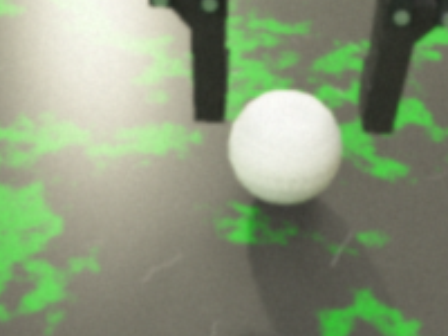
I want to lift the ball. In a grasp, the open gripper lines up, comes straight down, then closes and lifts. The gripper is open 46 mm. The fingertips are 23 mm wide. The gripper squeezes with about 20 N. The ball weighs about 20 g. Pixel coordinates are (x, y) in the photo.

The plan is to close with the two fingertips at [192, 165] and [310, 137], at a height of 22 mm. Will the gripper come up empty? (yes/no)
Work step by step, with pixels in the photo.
Way in: a finger hits the ball at [315, 103].
Answer: yes
